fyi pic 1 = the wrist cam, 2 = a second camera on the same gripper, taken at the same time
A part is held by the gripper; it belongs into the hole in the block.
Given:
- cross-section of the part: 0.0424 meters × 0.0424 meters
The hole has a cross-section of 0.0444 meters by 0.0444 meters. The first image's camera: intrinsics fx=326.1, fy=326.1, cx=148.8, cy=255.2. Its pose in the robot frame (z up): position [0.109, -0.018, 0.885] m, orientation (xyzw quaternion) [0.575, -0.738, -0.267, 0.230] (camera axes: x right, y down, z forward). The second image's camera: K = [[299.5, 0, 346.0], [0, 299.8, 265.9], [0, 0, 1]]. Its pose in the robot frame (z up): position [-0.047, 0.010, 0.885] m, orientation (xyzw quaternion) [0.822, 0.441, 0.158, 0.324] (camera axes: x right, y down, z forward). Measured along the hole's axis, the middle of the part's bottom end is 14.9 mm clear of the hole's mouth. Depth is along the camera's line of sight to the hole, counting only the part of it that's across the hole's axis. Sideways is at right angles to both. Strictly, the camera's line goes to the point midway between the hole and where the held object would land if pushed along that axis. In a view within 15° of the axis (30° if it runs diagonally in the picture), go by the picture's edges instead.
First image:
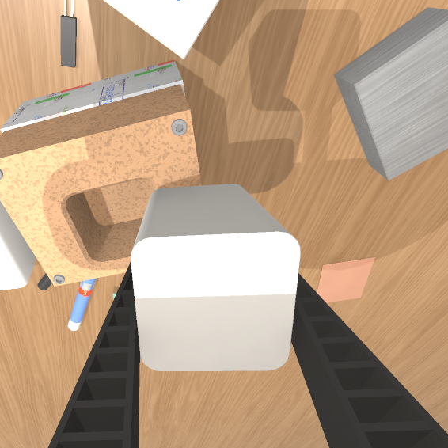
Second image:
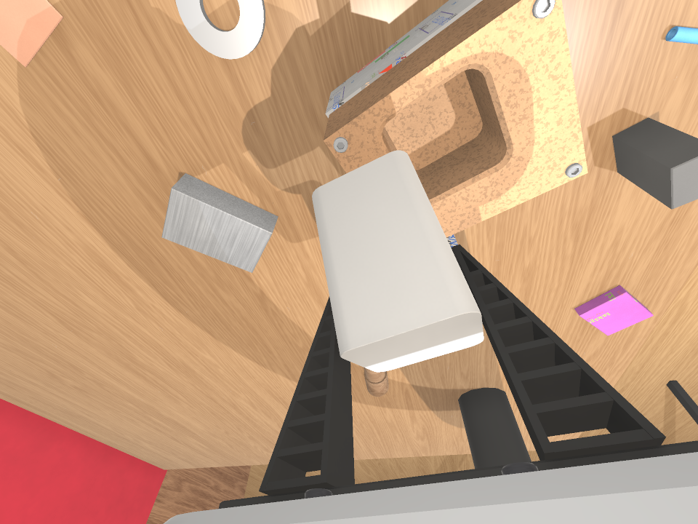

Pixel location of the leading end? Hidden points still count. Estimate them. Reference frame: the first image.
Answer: (197, 232)
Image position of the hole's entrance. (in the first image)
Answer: (119, 227)
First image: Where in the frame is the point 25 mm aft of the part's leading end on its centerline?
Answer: (201, 252)
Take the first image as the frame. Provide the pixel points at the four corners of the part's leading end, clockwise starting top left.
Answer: (148, 188), (246, 182), (243, 272), (154, 275)
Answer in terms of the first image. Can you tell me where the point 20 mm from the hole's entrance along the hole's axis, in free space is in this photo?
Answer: (117, 252)
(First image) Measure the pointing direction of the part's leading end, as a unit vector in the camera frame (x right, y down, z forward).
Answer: [0.07, -0.38, 0.92]
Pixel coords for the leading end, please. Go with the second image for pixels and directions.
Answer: (371, 202)
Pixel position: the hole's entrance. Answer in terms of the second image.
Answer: (446, 145)
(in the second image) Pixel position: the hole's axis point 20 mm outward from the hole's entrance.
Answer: (457, 164)
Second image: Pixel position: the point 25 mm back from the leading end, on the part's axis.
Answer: (385, 246)
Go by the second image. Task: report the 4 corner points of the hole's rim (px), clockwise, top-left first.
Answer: (376, 130), (480, 61), (512, 159), (420, 206)
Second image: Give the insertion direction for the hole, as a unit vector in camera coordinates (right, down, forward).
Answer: [0.03, -0.67, 0.74]
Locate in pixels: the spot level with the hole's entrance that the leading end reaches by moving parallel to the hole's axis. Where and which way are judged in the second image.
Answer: (370, 186)
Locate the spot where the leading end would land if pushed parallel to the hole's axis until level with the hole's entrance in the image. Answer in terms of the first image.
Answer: (193, 213)
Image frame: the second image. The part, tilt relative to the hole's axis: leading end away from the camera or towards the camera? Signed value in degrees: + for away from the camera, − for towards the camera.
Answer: -19
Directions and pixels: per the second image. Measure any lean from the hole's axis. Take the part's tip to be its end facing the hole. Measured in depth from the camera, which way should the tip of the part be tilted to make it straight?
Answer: Away from the camera
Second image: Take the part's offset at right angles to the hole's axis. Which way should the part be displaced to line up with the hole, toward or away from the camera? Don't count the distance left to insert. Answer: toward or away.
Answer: toward
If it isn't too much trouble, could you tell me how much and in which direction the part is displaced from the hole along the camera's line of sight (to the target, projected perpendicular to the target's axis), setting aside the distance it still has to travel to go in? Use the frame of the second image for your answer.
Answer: 6 mm away from the camera
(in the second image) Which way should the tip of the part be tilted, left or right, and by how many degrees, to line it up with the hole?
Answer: Right, 5 degrees
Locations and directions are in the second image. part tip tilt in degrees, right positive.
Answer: -5
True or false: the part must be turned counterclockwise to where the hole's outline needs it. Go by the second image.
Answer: True
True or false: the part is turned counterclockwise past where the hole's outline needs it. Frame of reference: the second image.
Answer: False
